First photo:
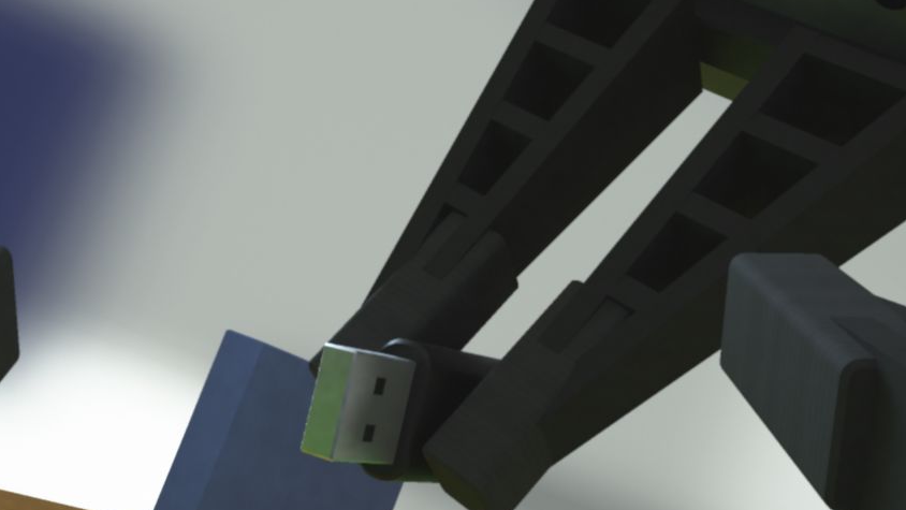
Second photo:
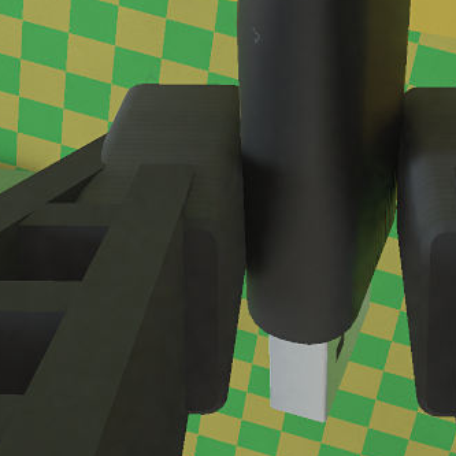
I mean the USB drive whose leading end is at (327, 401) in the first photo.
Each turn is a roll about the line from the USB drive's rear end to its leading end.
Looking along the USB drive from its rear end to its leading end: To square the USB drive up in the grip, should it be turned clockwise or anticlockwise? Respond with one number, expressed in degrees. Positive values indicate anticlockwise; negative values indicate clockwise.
17.4
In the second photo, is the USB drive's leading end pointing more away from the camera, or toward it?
Away
